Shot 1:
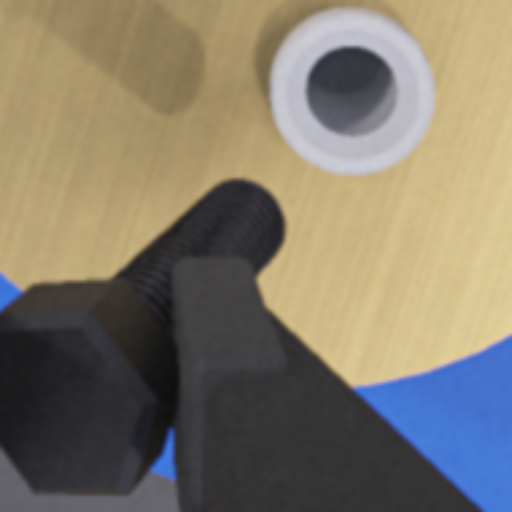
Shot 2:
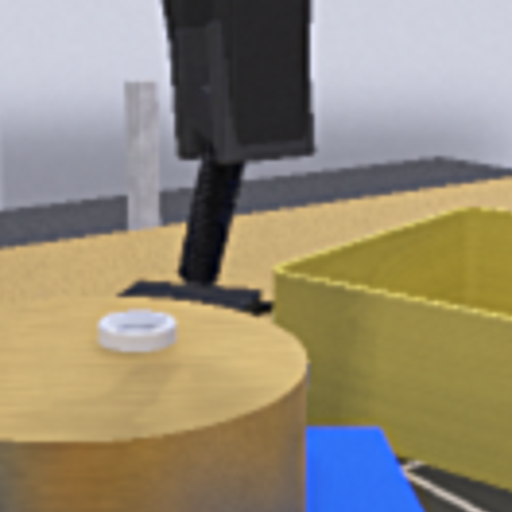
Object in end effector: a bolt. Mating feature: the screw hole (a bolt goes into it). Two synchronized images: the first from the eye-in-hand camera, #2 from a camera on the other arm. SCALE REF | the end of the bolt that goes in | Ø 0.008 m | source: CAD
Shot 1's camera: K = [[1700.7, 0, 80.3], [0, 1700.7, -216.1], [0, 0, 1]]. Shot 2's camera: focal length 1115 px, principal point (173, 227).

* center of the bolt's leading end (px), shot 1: (244, 221)
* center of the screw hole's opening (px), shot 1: (352, 95)
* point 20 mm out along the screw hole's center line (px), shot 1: (366, 148)
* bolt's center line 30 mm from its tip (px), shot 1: (93, 371)
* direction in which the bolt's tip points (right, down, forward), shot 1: [0.43, -0.11, 0.89]
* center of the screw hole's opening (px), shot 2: (137, 321)
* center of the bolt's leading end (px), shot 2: (197, 276)
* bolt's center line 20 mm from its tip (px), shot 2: (219, 179)
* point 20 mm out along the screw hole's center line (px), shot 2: (134, 217)
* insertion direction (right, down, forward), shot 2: [0.01, 0.98, 0.21]
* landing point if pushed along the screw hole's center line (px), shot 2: (198, 330)
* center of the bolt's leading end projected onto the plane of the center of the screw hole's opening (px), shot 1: (245, 189)

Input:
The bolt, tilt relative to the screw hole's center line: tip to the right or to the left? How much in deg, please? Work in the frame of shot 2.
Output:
left, 11 degrees

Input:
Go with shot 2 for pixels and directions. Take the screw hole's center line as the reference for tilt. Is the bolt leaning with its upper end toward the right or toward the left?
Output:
Its upper end is leaning toward the right.

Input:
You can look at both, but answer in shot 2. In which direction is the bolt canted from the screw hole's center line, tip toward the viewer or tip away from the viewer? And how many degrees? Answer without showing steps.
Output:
away, 17 degrees

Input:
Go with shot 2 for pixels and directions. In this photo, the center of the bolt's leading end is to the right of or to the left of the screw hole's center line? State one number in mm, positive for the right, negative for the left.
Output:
11

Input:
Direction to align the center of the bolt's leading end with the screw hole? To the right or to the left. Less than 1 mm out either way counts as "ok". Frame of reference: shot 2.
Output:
left

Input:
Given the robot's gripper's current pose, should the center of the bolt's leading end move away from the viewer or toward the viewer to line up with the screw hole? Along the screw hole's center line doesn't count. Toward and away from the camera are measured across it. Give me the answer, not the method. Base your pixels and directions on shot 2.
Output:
away

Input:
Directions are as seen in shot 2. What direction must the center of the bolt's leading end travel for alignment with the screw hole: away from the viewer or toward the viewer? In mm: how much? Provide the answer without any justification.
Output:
away, 6 mm

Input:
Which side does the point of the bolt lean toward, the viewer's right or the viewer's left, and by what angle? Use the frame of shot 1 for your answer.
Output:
The viewer's right, 20°

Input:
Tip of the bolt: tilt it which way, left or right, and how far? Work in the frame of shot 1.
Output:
20° to the left
